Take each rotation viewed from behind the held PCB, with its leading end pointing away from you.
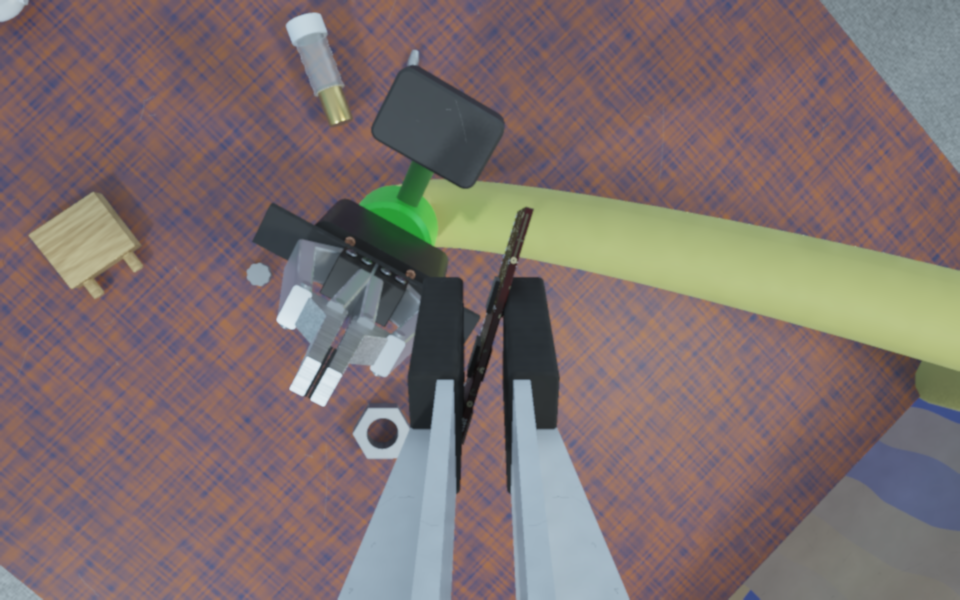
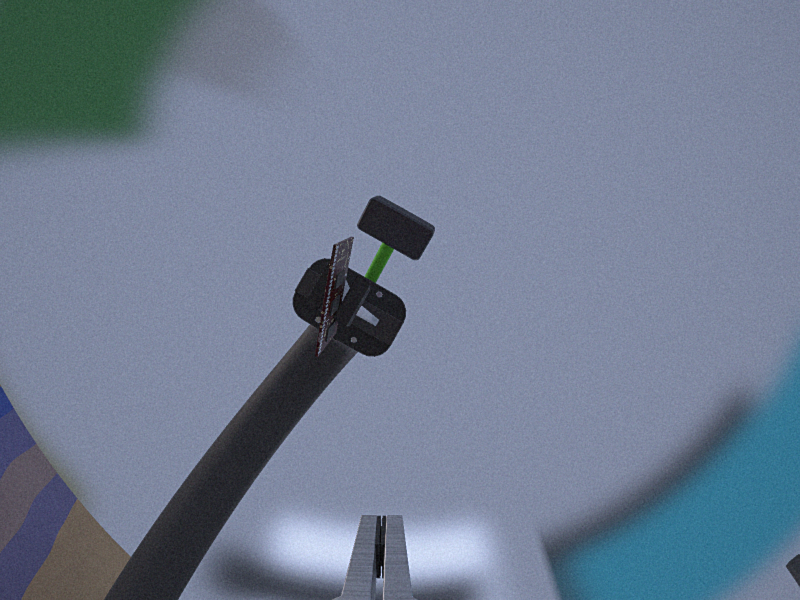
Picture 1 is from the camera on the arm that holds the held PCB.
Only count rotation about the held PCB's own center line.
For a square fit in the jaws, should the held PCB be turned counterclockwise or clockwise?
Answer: Counterclockwise
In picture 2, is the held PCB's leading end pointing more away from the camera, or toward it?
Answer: Toward
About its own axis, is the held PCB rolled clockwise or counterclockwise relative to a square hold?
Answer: Clockwise
